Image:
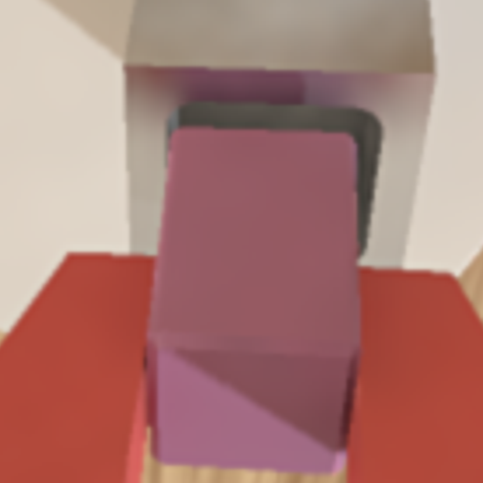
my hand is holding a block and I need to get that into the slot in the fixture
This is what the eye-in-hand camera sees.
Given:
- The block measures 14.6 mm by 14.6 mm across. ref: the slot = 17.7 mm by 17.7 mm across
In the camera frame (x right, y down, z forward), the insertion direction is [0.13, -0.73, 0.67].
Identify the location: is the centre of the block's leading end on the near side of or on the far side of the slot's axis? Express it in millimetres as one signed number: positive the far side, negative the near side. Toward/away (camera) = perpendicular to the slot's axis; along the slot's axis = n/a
-1
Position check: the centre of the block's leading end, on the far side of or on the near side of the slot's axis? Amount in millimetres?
Near side, 1 mm
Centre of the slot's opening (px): (269, 188)
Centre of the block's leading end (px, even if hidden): (258, 193)
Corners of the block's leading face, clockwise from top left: (181, 129), (344, 134), (330, 254), (180, 247)
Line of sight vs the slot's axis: 40°
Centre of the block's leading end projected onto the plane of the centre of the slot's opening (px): (259, 176)
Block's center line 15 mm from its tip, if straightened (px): (251, 322)
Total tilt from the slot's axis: 0°
